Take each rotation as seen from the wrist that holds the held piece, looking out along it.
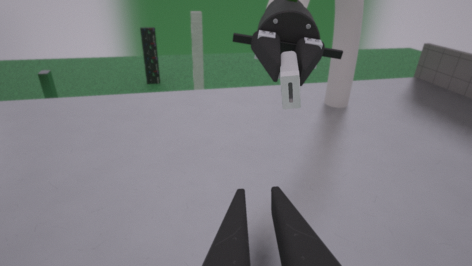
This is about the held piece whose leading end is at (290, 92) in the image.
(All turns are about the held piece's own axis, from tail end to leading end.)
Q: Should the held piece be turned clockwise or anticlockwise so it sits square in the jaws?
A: Anticlockwise
